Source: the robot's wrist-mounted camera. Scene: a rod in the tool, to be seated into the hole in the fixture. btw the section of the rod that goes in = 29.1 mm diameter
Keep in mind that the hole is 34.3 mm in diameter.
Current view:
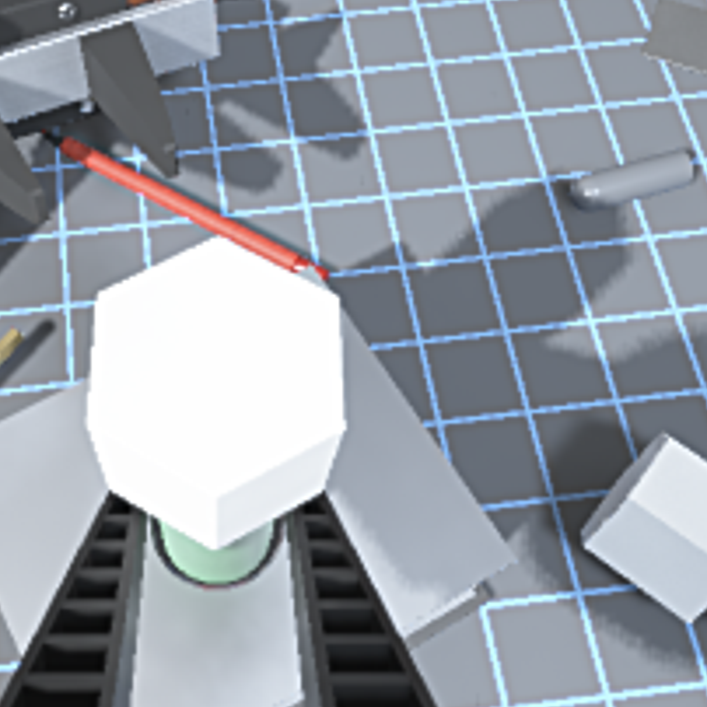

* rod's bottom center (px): (217, 528)
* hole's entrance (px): (217, 521)

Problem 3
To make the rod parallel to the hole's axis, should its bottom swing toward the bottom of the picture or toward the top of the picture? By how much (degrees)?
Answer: 0.0 deg

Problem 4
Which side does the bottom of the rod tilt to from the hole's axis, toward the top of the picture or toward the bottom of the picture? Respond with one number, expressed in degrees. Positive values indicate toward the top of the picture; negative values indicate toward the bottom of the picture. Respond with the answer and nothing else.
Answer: 0.0

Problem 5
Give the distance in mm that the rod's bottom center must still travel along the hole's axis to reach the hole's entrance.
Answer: Hard to tell from nearly end-on: probably 0 to 4 mm. A side view would settle it.

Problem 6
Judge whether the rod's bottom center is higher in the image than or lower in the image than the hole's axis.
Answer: lower
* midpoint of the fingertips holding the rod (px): (217, 443)

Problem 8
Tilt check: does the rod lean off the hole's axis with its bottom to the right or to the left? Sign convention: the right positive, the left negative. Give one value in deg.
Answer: -1.2
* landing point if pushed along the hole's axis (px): (217, 529)
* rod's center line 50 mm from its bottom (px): (217, 470)
